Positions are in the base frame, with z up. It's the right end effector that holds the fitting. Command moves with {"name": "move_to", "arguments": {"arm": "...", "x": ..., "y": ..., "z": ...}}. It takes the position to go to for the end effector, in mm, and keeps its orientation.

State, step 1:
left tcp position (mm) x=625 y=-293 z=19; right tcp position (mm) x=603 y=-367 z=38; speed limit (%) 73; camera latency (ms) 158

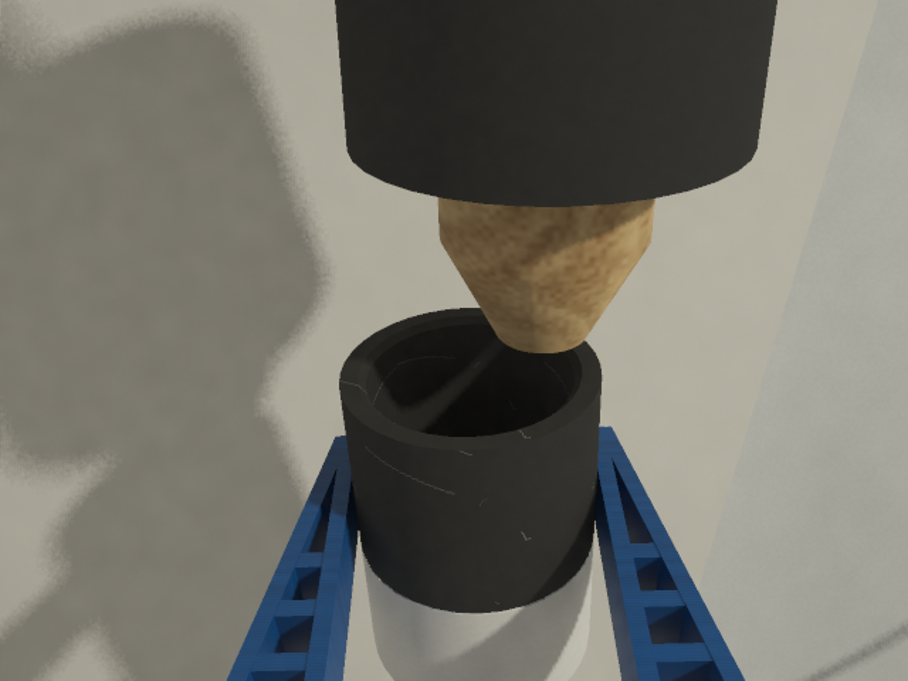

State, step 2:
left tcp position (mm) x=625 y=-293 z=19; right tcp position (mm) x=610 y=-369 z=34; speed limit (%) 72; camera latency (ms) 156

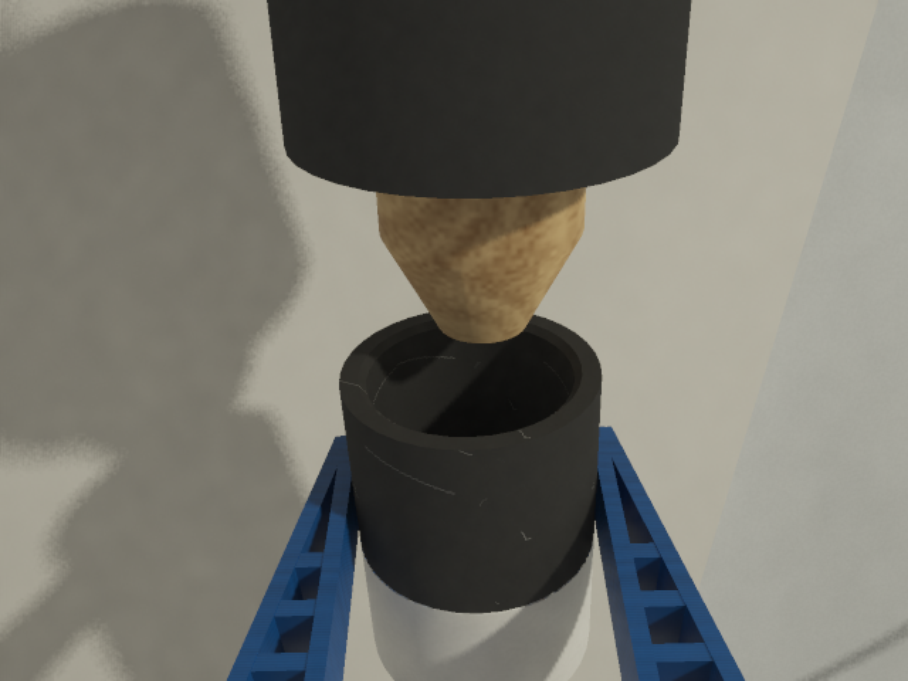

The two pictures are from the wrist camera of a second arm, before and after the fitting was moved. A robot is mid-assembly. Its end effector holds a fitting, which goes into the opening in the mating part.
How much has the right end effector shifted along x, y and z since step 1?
x=7 y=-2 z=-4
